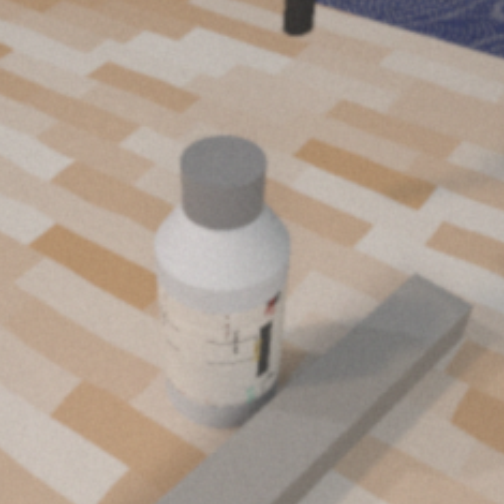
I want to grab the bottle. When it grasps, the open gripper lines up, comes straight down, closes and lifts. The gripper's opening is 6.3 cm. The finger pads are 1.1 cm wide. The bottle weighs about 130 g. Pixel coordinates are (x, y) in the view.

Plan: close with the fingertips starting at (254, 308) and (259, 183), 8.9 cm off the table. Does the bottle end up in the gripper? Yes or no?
No
